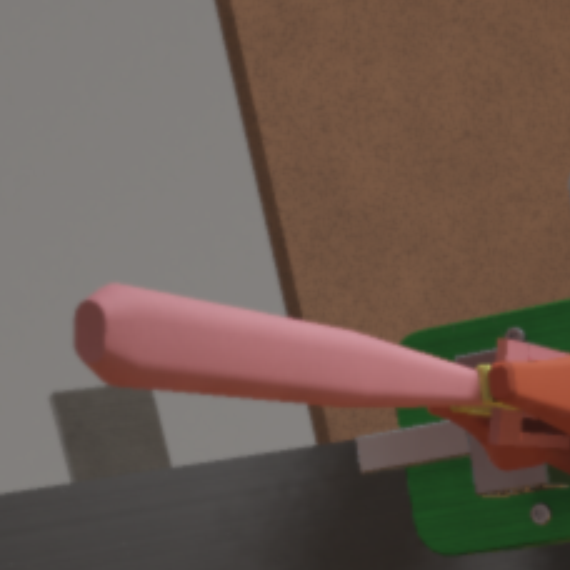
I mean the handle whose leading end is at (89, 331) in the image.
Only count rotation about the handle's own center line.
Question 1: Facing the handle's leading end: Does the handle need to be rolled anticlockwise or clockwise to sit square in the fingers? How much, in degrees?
Anticlockwise, 16 degrees
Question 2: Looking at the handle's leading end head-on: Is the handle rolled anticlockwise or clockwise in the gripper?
Clockwise
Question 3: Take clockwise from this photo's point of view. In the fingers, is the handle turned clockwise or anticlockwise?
Clockwise
